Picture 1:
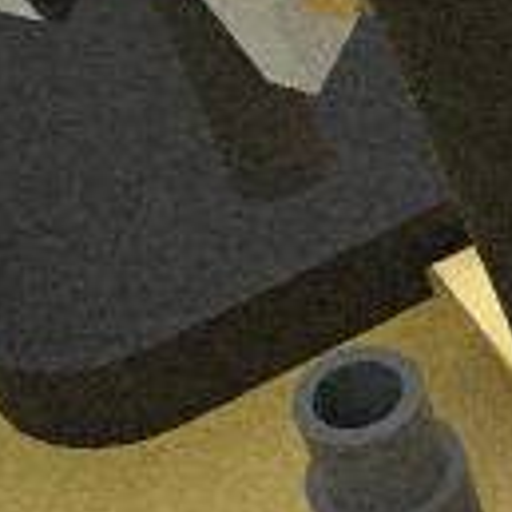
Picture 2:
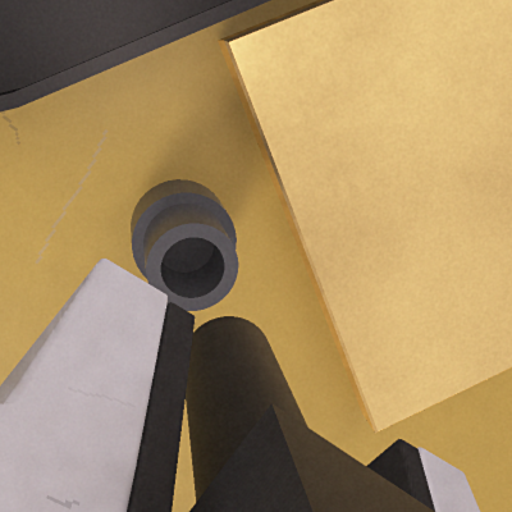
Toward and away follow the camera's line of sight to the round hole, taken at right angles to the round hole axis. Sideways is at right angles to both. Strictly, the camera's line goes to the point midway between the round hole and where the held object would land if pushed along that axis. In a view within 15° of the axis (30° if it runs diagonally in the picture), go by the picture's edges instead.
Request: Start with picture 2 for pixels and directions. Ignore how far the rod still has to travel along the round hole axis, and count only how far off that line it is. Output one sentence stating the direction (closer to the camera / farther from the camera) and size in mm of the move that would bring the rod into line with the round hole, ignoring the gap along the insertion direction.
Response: Move it 0.7 mm farther from the camera.
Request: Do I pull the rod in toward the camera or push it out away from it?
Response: Push it out away from the camera, 0.7 mm.
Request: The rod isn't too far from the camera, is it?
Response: No, it isn't.
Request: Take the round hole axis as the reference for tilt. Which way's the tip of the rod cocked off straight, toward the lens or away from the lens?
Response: Away
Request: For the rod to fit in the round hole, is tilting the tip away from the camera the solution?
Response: No
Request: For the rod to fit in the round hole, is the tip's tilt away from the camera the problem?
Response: Yes
